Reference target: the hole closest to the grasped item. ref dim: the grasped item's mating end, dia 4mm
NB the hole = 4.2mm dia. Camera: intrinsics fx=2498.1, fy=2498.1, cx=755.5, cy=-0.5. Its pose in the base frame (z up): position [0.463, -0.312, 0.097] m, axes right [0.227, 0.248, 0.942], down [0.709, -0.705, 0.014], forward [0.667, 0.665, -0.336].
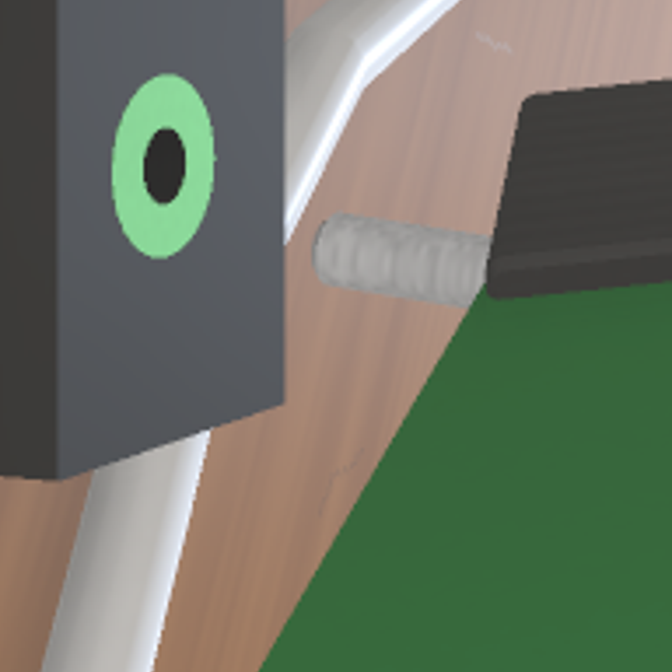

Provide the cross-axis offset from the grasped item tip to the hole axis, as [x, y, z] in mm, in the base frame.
[-4.6, 1.3, 0.0]
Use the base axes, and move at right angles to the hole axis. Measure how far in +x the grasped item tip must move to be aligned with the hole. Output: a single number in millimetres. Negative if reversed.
-4.6
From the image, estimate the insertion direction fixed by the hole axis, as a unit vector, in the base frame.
[0.00, 0.00, -1.00]
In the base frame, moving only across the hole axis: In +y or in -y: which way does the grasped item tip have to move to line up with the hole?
+y
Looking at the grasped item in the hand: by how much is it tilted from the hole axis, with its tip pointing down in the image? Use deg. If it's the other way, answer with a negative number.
-5.6
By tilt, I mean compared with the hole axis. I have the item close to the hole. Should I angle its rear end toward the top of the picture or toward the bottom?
Top
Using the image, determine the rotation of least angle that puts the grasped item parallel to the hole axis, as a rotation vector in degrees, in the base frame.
[-2, -7, 0]
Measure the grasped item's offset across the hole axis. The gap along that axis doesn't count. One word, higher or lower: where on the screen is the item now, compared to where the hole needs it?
lower
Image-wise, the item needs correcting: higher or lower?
Higher
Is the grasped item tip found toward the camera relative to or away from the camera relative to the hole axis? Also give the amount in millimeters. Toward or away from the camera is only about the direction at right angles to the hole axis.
away, 2.7 mm
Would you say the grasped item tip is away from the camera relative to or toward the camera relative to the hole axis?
away
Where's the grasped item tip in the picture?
[322, 247]
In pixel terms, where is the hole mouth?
[164, 166]
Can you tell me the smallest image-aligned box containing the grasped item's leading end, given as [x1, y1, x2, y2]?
[311, 221, 334, 272]
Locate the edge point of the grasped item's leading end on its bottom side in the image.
[318, 272]
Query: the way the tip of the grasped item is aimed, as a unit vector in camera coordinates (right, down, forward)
[-0.95, -0.12, 0.28]
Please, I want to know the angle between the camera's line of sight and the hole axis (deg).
57.2°
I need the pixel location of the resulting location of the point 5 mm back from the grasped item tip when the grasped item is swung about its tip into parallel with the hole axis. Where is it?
[405, 251]
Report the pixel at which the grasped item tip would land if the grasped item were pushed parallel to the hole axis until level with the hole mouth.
[186, 239]
